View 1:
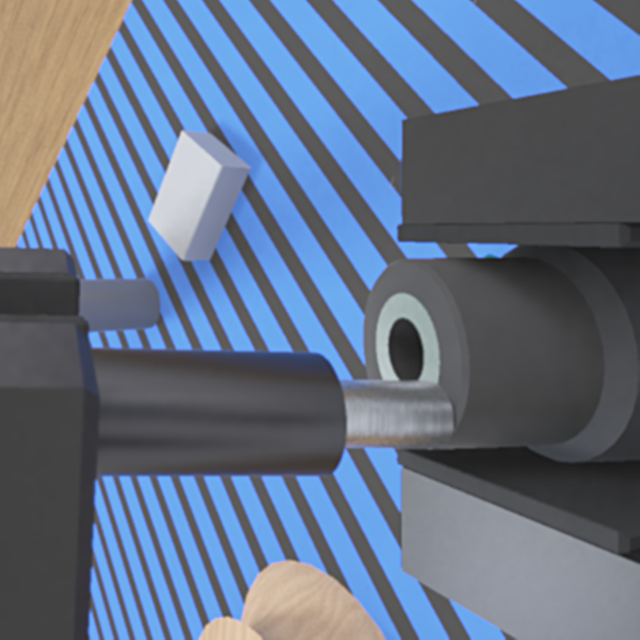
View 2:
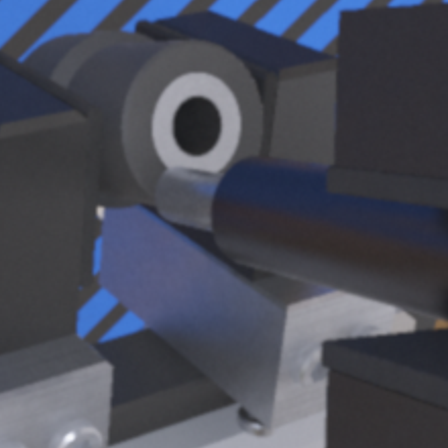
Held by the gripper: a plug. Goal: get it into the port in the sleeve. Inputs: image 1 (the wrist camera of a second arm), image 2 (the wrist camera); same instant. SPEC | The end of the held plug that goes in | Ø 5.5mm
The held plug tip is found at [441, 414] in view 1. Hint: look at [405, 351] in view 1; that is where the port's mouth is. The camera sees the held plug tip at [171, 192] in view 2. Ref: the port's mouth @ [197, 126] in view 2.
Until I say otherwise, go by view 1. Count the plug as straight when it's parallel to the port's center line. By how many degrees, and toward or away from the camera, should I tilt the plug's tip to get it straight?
2.8 degrees, toward the camera.
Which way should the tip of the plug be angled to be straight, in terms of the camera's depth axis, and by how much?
Toward the camera, 2.8°
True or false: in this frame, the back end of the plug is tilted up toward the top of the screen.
True
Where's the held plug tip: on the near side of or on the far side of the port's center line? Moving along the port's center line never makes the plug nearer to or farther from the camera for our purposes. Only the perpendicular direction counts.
near side
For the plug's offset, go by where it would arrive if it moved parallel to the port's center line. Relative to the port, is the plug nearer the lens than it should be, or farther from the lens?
Nearer
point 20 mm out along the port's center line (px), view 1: [195, 355]
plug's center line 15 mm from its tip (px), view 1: [270, 412]
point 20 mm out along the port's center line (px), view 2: [355, 138]
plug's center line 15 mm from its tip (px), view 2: [288, 217]
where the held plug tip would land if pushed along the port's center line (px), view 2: [169, 192]
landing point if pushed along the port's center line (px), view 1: [444, 414]
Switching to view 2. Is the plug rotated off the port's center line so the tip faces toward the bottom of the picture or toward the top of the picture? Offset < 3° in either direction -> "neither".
neither
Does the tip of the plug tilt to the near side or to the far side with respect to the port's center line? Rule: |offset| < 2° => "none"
near side
